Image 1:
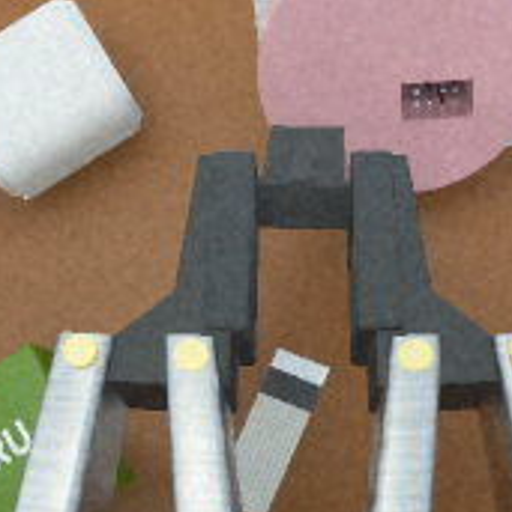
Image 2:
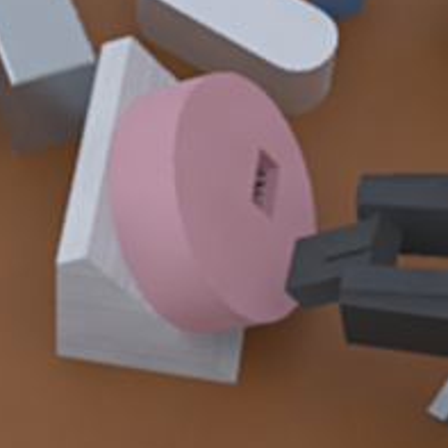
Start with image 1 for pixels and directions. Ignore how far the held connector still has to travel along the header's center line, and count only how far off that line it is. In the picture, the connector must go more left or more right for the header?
More right
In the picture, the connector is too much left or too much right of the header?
Too much left
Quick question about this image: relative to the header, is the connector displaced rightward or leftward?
It's displaced leftward.
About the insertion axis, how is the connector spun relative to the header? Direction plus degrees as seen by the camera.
CW 5°
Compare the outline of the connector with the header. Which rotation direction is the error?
Clockwise
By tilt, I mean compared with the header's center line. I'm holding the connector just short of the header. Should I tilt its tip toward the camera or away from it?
Toward the camera.
